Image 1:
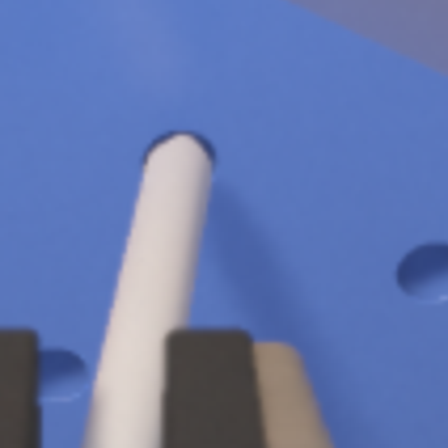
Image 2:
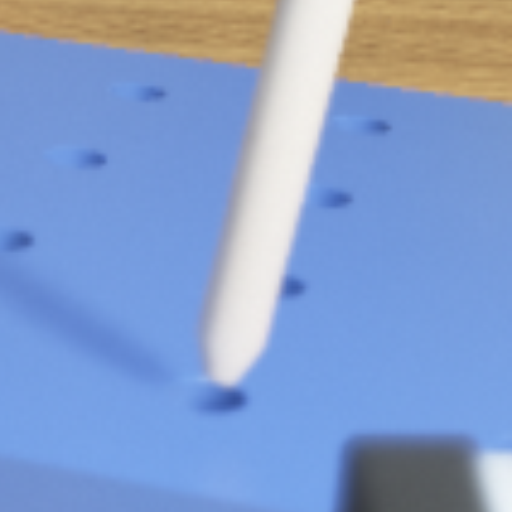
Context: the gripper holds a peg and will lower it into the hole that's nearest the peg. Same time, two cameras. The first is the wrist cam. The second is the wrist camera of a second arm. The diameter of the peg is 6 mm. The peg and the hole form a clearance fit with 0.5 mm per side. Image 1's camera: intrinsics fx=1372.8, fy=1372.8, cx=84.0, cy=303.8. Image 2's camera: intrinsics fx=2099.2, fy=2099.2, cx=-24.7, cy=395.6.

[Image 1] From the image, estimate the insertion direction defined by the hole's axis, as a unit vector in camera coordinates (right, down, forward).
[0.01, -0.58, 0.81]
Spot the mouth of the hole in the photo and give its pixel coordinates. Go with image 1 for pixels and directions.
(180, 164)
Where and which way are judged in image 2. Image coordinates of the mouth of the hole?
(206, 394)
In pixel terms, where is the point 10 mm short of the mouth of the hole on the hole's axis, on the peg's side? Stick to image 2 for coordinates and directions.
(217, 292)
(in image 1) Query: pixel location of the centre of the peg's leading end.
(183, 149)
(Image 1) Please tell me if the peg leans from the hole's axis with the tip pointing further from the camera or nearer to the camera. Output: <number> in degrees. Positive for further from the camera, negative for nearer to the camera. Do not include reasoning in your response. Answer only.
-1
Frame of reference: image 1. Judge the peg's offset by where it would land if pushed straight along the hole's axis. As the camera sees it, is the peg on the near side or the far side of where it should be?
the near side
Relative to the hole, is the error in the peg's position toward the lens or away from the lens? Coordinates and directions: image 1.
Toward the lens
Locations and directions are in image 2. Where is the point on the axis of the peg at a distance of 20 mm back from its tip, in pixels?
(274, 159)
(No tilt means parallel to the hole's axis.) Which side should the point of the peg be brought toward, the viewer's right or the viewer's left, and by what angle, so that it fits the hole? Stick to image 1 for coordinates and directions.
The viewer's left, 9°
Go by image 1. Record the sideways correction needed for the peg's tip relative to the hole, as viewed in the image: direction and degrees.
Left, 9°
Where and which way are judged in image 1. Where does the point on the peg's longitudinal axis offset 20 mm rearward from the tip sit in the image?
(158, 276)
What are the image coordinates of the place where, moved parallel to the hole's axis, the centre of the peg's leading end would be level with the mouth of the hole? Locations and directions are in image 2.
(215, 412)
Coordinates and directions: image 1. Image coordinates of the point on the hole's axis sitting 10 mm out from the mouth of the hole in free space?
(184, 219)
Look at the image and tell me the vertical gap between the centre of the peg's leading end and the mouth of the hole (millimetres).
4 mm
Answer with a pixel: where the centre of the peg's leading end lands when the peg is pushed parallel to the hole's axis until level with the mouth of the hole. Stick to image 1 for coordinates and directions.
(181, 131)
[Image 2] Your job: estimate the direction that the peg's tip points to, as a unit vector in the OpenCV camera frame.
[-0.19, 0.91, 0.37]
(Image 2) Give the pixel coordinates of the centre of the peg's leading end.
(219, 376)
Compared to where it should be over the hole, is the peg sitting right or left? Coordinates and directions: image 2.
right
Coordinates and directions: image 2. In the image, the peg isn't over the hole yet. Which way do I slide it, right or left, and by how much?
Left, 1 mm
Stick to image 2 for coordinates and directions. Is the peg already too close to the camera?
Yes
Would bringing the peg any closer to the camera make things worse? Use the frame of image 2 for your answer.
Yes
